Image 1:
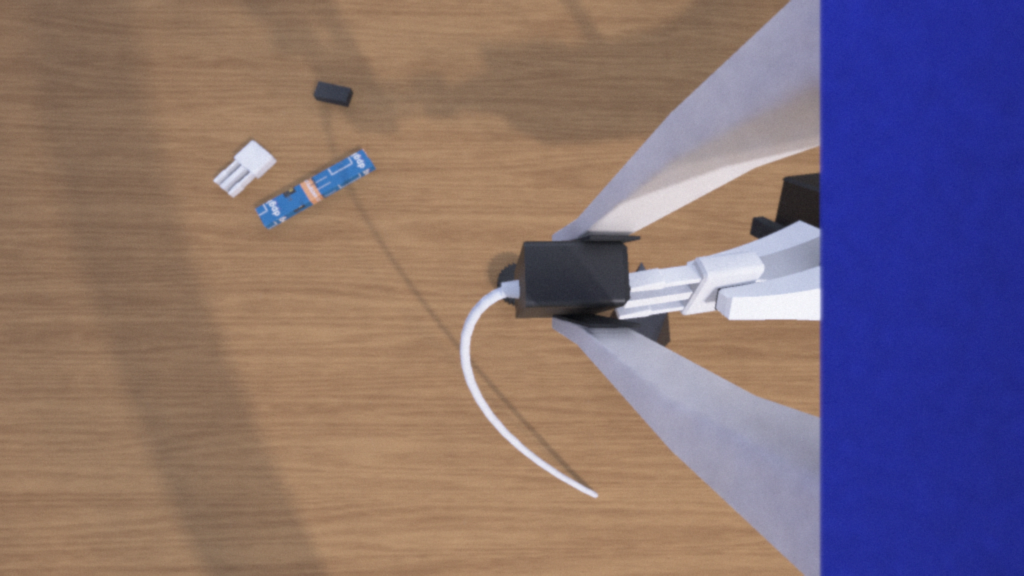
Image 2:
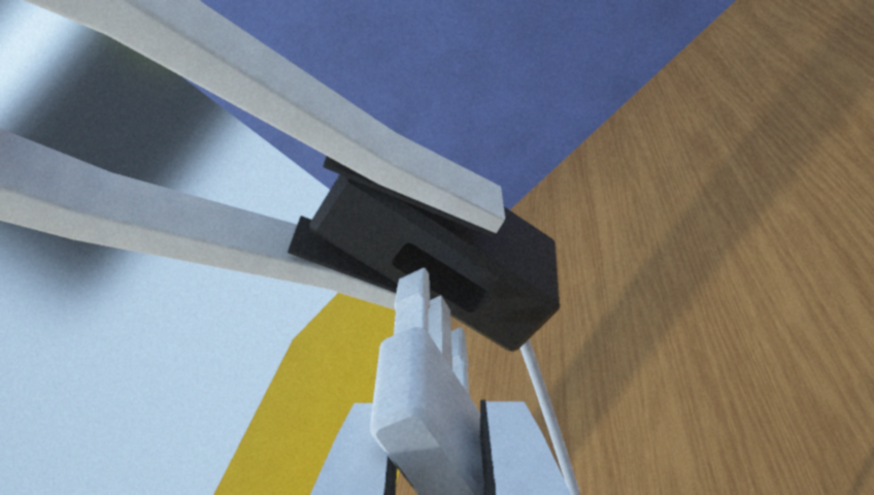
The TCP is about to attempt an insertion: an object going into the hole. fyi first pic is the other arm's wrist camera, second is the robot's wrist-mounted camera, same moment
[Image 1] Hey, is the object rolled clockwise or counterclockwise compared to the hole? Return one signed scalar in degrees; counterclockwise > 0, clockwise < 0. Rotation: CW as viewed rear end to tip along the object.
-28
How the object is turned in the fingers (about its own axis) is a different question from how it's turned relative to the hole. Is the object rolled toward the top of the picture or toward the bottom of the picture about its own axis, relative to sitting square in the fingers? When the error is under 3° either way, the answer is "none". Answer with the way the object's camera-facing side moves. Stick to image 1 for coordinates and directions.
down
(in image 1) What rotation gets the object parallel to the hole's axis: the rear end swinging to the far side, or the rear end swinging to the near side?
near side
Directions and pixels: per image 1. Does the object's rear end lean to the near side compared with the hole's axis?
no
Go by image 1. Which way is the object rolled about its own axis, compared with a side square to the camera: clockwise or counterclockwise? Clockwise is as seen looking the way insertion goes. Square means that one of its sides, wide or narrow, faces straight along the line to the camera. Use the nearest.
clockwise
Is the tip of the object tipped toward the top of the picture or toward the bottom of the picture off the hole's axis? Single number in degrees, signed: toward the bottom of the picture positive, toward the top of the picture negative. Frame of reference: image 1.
7
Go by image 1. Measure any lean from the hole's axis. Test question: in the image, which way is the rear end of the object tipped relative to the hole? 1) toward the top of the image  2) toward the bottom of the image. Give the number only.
1
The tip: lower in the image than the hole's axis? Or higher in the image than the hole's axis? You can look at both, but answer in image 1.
lower
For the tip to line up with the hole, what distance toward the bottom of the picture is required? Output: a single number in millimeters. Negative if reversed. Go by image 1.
-3.6
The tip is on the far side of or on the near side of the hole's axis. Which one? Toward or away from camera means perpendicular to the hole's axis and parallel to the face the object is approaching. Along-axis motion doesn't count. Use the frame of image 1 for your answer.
far side
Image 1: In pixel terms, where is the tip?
(621, 297)
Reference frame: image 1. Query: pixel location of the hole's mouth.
(604, 287)
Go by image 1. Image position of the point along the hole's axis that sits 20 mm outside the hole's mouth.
(660, 286)
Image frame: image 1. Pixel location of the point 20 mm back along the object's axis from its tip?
(674, 289)
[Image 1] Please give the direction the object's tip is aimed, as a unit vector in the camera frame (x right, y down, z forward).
[-0.98, 0.13, -0.12]
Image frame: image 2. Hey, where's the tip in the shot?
(432, 307)
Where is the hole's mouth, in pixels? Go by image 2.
(440, 278)
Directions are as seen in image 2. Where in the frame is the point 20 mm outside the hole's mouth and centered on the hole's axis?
(429, 334)
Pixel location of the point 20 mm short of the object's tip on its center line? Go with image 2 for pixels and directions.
(432, 363)
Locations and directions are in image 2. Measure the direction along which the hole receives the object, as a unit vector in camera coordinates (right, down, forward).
[0.12, -0.52, 0.85]
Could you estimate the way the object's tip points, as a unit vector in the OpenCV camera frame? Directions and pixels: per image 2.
[0.00, -0.46, 0.89]
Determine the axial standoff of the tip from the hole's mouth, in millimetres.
6.4 mm
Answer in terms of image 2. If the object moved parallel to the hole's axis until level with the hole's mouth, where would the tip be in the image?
(436, 290)
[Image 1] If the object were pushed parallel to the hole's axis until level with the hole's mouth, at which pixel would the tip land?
(603, 297)
